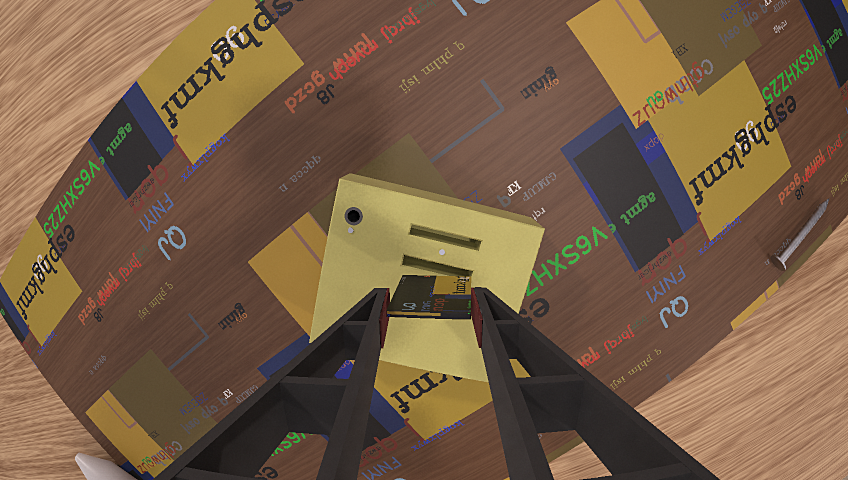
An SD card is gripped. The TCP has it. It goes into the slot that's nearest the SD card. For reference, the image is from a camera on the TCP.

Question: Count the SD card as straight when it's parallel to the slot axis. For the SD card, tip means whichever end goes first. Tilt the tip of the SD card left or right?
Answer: Left
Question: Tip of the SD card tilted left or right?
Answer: Right
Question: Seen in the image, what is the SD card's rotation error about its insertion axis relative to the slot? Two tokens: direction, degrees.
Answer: anticlockwise 14
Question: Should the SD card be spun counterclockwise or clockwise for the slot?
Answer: Clockwise
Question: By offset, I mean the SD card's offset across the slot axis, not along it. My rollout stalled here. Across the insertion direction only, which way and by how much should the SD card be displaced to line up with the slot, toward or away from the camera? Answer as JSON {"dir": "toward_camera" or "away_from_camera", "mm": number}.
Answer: {"dir": "toward_camera", "mm": 1.9}
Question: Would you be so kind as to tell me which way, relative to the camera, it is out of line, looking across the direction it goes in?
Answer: Away from the camera
